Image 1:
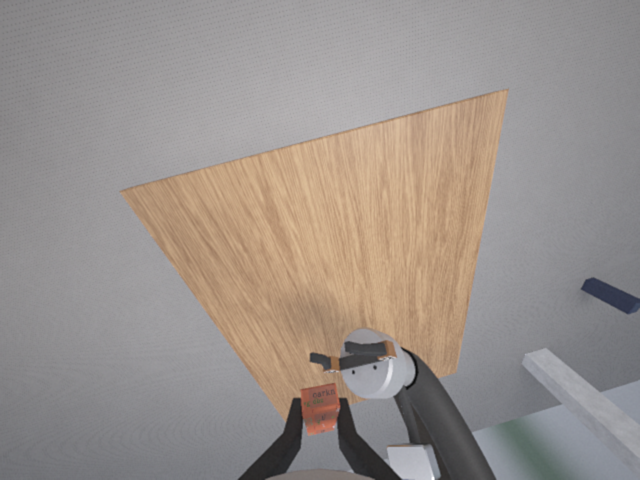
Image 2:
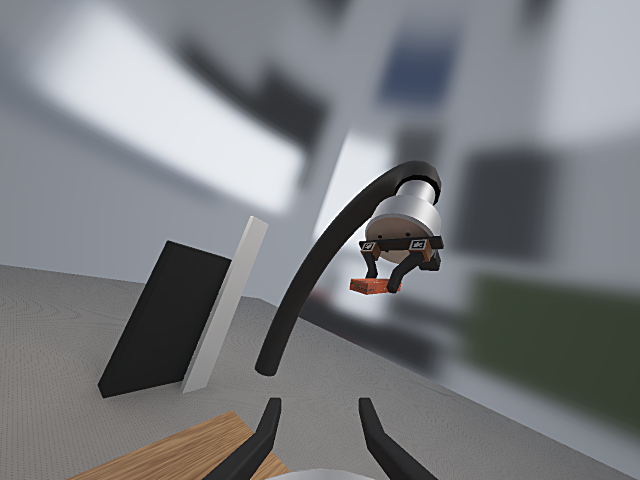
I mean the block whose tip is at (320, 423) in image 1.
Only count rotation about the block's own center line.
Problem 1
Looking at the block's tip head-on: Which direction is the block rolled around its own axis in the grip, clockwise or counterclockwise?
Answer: Clockwise
